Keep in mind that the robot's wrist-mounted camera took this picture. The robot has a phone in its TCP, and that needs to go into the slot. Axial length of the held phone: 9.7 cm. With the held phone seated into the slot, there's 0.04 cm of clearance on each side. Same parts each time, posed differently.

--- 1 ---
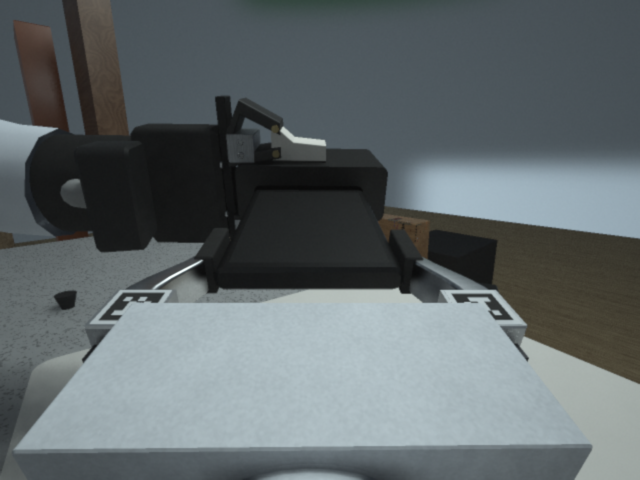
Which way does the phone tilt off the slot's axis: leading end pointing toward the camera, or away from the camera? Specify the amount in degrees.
0 deg
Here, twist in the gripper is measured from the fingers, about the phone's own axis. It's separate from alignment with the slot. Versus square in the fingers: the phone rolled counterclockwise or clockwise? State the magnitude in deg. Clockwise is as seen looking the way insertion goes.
0 deg
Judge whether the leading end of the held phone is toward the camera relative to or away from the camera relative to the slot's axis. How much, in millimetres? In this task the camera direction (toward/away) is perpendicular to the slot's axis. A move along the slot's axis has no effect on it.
0 mm
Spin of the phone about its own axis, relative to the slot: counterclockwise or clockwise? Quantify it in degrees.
0 deg
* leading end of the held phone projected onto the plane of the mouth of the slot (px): (309, 194)
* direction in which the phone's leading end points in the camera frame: [-0.03, -0.43, 0.90]

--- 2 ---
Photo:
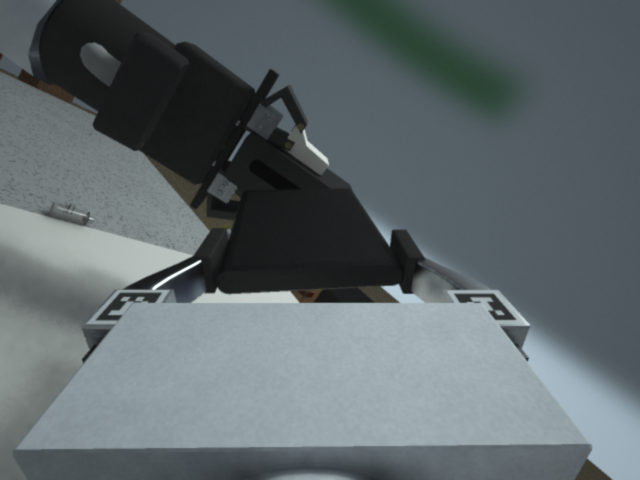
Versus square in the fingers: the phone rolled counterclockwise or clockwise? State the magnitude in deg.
0 deg
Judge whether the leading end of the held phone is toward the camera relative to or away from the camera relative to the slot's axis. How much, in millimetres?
7 mm toward
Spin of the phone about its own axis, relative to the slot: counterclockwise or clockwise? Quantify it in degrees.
35 deg counterclockwise
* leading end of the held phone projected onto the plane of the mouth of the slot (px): (299, 183)
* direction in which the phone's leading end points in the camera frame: [-0.11, -0.43, 0.89]

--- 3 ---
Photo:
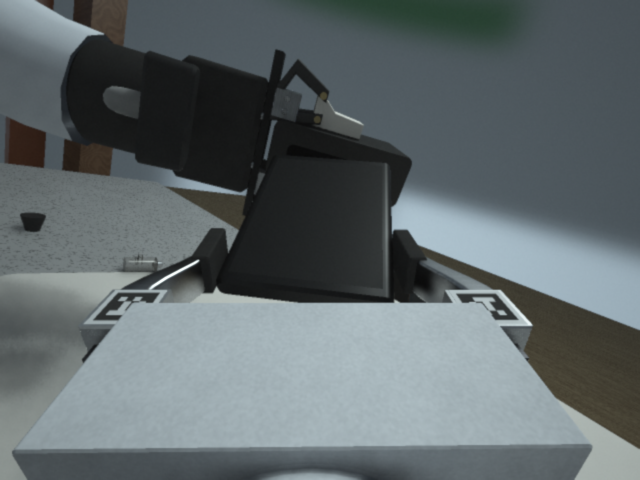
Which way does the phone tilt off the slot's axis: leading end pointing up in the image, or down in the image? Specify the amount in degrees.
19 deg up
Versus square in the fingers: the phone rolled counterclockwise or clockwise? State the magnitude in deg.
1 deg counterclockwise
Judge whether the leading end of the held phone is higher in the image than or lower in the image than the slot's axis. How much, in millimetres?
7 mm higher
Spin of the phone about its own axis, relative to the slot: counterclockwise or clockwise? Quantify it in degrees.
15 deg counterclockwise
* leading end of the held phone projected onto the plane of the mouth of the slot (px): (327, 154)
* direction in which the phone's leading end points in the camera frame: [0.14, -0.69, 0.71]

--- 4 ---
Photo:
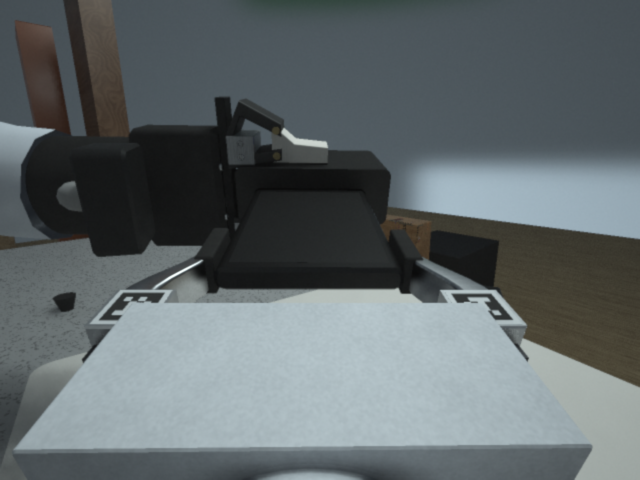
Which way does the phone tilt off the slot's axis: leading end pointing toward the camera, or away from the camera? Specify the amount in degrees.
0 deg
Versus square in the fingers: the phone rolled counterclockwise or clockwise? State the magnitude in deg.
0 deg
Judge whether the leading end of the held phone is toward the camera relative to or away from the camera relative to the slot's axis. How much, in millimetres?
0 mm
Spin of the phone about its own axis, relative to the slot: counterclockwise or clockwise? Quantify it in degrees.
0 deg
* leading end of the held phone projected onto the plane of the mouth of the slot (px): (310, 196)
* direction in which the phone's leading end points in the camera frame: [-0.02, -0.43, 0.90]

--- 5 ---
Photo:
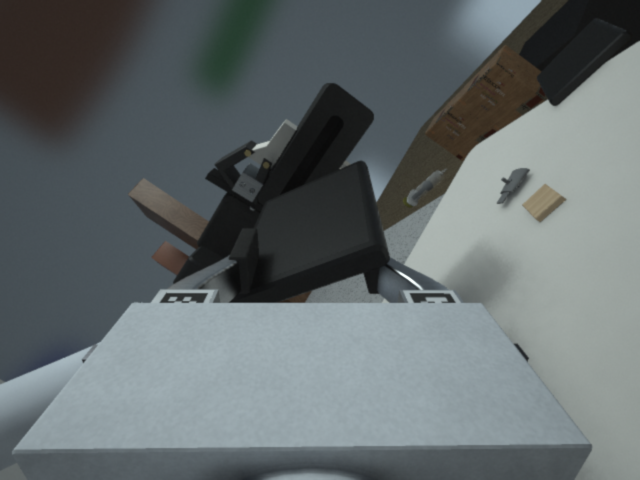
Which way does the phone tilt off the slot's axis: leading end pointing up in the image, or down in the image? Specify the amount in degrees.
5 deg up
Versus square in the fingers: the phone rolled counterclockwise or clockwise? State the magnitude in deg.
27 deg counterclockwise
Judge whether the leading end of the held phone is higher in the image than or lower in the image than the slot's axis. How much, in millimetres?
9 mm lower
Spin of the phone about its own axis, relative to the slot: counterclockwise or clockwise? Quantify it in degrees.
30 deg clockwise
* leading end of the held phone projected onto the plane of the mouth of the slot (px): (313, 174)
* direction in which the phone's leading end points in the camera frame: [0.05, -0.51, 0.86]

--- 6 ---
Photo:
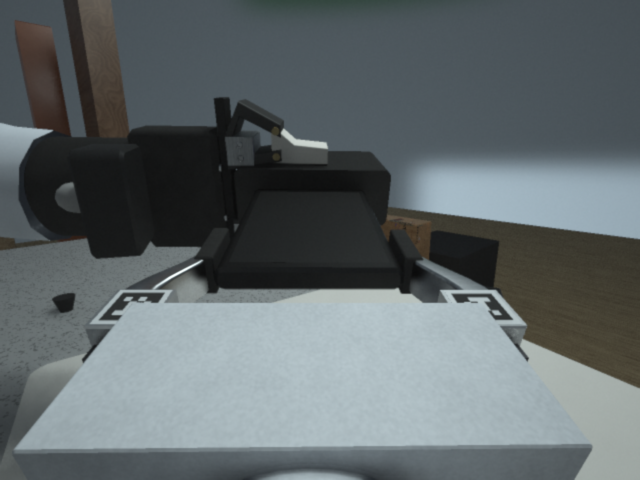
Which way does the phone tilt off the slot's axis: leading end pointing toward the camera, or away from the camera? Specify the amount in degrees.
0 deg
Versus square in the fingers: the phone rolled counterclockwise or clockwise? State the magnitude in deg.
0 deg
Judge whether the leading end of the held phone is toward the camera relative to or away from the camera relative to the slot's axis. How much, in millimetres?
0 mm
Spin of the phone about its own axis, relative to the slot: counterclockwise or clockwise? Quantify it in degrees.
0 deg
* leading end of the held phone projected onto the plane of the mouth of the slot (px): (309, 196)
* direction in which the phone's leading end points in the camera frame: [-0.02, -0.43, 0.90]

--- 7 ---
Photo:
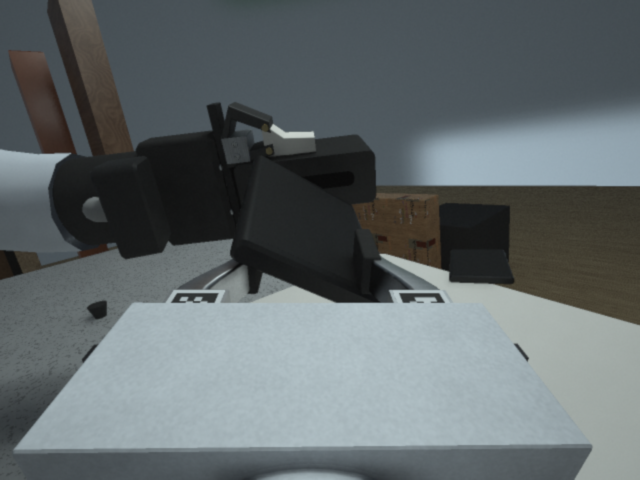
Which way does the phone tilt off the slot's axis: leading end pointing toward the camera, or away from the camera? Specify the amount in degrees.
4 deg toward
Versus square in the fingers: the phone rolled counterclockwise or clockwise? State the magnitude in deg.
31 deg clockwise
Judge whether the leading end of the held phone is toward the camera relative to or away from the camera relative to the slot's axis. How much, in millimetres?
6 mm toward
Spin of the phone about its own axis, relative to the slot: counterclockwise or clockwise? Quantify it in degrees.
38 deg clockwise
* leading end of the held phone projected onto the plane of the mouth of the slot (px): (305, 175)
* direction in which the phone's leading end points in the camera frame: [-0.09, -0.51, 0.85]

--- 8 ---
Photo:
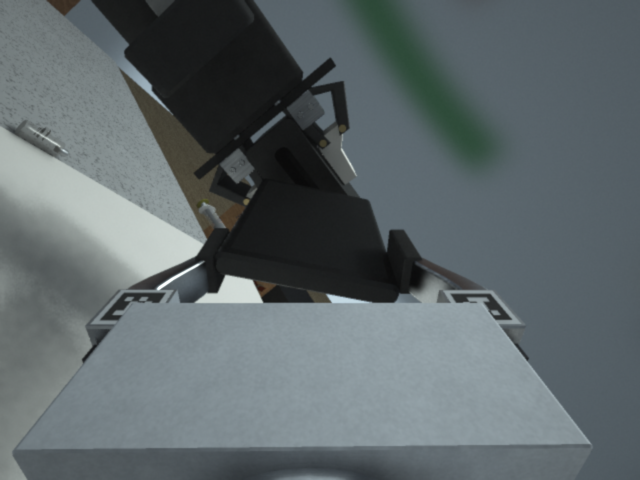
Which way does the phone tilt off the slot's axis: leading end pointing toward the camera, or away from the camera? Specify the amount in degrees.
1 deg toward
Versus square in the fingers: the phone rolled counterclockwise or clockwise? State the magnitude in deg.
11 deg clockwise
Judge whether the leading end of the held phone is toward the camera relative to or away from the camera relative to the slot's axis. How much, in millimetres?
2 mm toward
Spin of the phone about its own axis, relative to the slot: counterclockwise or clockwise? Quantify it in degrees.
41 deg counterclockwise
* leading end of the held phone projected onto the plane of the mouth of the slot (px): (316, 190)
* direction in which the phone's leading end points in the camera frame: [0.03, -0.44, 0.90]
